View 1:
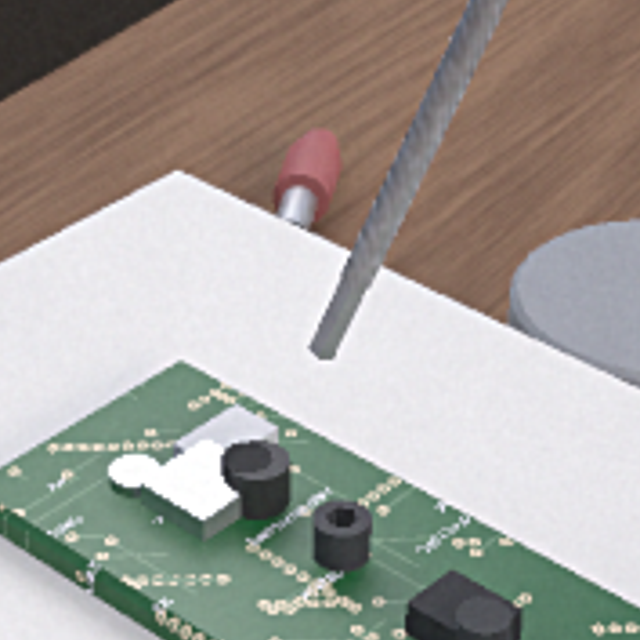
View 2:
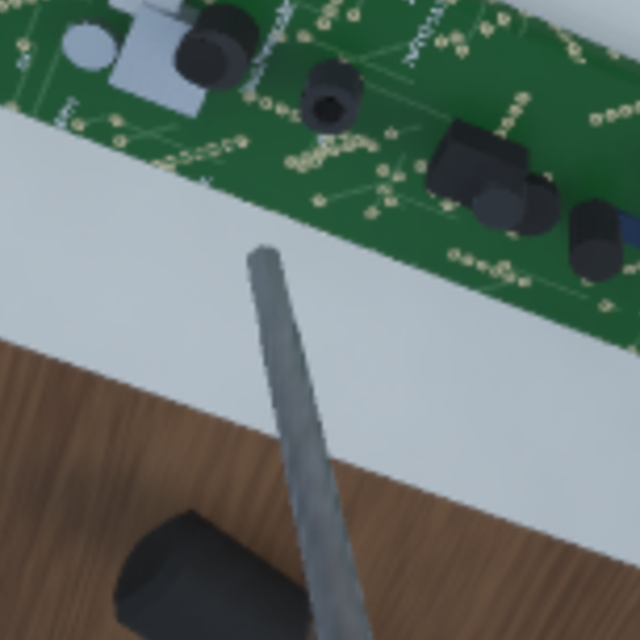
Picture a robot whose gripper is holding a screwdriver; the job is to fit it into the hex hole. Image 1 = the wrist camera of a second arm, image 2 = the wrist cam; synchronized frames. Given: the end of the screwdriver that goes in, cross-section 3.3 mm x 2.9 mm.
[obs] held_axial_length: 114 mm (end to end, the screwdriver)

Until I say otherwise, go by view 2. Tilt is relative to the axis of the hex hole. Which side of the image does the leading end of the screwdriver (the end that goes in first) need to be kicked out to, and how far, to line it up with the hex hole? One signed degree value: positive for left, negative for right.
-19°
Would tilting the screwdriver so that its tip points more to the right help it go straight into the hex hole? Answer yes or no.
yes
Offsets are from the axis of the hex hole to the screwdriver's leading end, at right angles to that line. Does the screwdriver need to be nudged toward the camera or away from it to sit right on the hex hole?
Toward it
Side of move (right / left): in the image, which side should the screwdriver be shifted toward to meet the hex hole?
Right
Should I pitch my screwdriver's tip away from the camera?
No.
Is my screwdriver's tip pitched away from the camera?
Yes.
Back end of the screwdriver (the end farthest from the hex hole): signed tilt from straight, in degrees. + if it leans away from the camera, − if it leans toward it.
-7°
